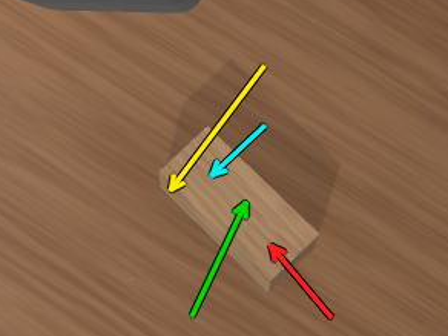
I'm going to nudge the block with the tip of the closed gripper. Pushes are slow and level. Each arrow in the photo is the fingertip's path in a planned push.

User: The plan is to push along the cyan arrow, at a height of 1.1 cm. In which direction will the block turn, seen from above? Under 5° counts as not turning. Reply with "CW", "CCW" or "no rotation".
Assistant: CCW
